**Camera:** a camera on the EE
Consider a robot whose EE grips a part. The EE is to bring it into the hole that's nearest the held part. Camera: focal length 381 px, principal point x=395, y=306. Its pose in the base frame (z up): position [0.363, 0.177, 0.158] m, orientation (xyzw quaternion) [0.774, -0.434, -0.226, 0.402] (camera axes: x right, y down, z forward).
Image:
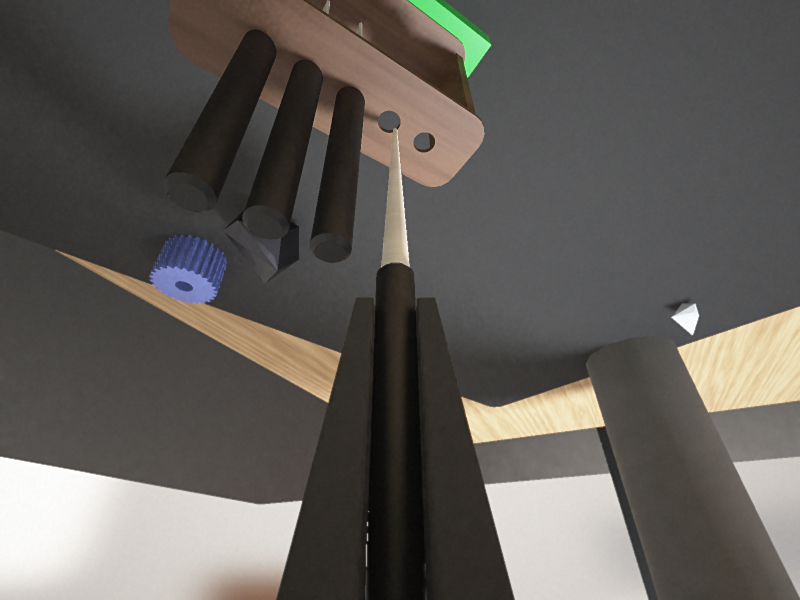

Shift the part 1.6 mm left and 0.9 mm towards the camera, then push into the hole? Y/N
Yes. It's already straight, so go ahead.

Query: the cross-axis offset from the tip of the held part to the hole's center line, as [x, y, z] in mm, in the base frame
[0.0, 1.9, 0.0]

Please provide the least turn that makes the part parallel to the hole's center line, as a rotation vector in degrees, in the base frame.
[-1, 1, 0]

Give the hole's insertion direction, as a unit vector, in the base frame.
[0.00, 0.00, -1.00]
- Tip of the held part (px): x=395, y=130
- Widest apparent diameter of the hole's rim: 23 px
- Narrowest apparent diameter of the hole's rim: 22 px
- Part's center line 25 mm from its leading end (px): x=395, y=191
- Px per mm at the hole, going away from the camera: 3.6
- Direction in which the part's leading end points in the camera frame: [0.00, -0.83, 0.56]
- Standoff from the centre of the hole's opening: 2.3 mm
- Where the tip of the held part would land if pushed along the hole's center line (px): x=395, y=125
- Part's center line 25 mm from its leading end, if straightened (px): x=395, y=189
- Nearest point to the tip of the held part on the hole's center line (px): x=389, y=126
